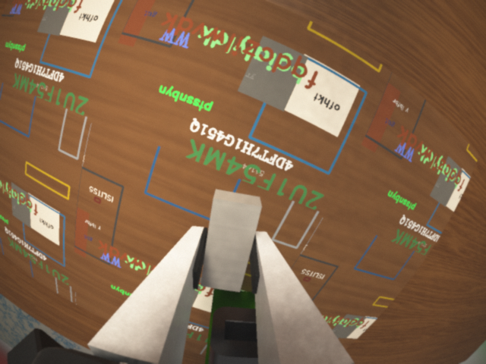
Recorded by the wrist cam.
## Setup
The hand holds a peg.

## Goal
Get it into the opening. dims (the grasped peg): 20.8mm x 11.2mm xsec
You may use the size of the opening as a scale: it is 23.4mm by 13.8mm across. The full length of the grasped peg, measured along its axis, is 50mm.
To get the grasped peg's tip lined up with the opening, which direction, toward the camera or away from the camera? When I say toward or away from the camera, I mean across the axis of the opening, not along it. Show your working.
Leading end at (220, 282), opening at (245, 331)
Gap along the axis ≈ 25.5 mm
Pushed straight in, it lands at (217, 311)
Its miss has a component of 13.9 px away from the camera
Scale that way ≈ 1.26 px/mm
Offset = 13.9 / 1.26 = 11.0 mm
Answer: toward

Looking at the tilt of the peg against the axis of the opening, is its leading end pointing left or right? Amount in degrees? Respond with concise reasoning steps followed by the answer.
Leading end at (220, 282)
50 mm back along its center line: (237, 198)
If it were straight, that would be at (231, 197)
The difference has a component of 6.0 px right
At about 2.26 px/mm, that's 6.0 / 2.26 = 2.7 mm
Its tail end leans asin(2.7 / 50) = 3° that way, so its leading end points left
Answer: left, 3 degrees
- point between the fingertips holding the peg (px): (228, 237)
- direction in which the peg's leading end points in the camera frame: [-0.19, 0.93, 0.30]
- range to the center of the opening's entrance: 14.4 cm
